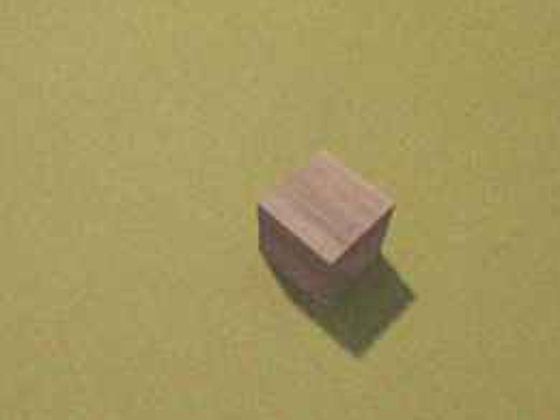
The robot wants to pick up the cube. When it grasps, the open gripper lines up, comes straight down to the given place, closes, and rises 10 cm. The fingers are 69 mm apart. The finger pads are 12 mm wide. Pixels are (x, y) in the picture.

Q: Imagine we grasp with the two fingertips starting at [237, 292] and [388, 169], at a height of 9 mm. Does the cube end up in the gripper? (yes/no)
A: yes
